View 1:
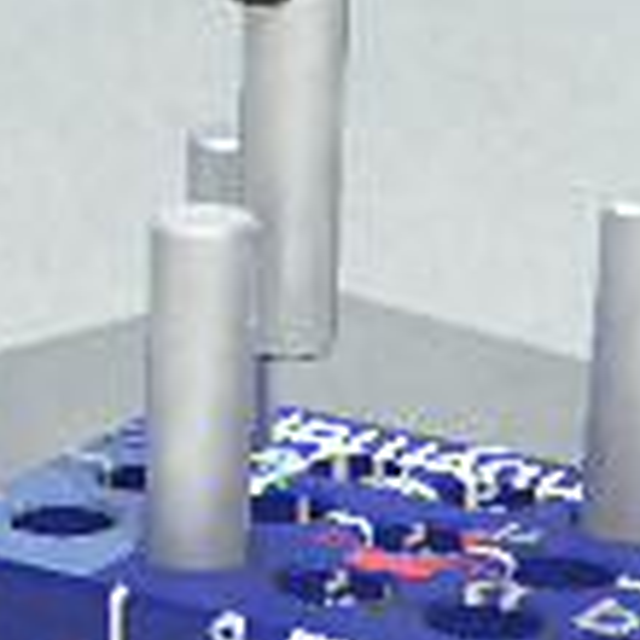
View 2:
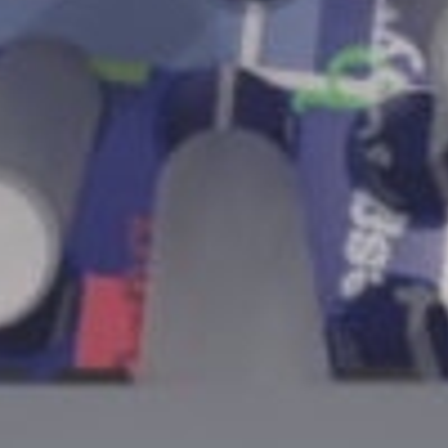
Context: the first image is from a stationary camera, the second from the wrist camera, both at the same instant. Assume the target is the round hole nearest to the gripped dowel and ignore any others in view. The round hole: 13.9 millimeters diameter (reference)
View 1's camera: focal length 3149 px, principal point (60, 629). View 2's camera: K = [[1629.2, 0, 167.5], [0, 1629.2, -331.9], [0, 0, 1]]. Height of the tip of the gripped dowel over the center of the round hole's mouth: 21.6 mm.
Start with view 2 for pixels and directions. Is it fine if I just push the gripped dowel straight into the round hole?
Yes. It's lined up and straight, so guide it straight in.
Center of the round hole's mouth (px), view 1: (278, 503)
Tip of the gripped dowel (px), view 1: (283, 348)
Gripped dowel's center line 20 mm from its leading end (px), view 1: (289, 199)
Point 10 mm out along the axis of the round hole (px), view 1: (281, 432)
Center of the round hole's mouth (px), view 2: (227, 131)
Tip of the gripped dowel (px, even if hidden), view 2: (228, 195)
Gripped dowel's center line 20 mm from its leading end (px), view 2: (230, 273)
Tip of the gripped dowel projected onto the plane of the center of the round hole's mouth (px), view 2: (227, 131)
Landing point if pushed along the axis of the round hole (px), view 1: (278, 503)

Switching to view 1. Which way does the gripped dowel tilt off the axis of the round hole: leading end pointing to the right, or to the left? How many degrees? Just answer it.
0°
